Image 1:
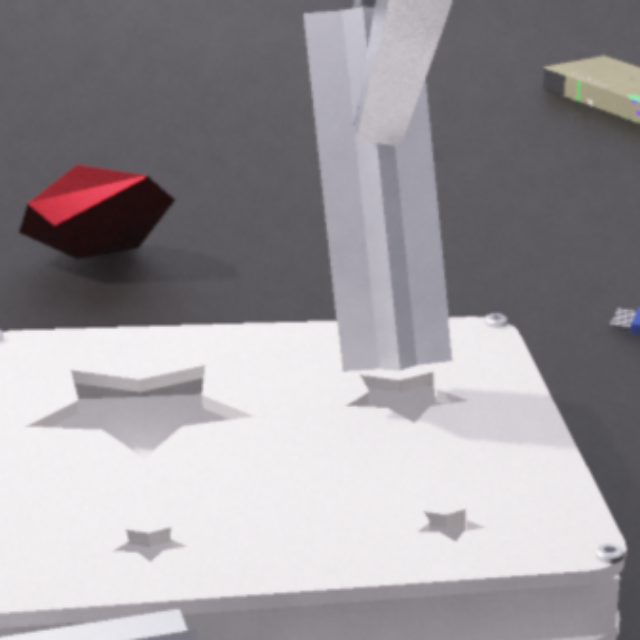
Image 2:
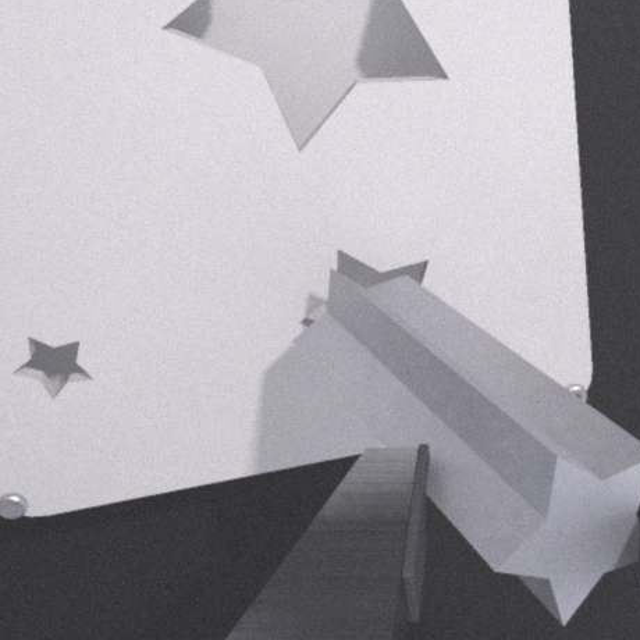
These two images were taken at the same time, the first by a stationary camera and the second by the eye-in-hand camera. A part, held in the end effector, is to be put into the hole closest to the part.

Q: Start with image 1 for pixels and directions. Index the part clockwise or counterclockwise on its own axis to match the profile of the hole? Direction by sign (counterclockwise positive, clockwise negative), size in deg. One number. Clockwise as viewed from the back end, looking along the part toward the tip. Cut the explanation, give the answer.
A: 5
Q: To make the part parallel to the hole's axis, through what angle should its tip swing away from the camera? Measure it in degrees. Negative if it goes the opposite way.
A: 18
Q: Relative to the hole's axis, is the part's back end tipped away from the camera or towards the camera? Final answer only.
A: away
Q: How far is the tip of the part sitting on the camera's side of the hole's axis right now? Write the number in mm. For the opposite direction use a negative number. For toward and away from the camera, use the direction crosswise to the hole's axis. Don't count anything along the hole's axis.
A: 4.3
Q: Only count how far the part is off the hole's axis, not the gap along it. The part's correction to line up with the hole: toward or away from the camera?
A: Away
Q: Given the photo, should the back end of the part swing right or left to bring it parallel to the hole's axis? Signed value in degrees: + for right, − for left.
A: 7
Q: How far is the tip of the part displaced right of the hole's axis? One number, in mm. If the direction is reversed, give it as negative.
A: -2.2
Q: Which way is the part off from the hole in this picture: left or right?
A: left
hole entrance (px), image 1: (404, 394)
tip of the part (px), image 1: (397, 364)
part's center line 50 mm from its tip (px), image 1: (378, 181)
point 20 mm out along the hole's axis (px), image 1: (405, 329)
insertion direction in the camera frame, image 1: [-0.09, 0.89, 0.45]
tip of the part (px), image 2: (358, 324)
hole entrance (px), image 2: (374, 310)
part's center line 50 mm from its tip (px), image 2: (455, 412)
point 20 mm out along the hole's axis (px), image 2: (380, 351)
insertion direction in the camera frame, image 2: [-0.21, -0.46, 0.86]
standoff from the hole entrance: 11.1 mm
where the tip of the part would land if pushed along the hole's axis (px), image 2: (356, 302)
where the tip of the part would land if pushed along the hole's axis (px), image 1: (396, 401)
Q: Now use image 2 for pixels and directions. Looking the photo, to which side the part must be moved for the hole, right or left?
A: Right
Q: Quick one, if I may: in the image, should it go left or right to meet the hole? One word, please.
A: right
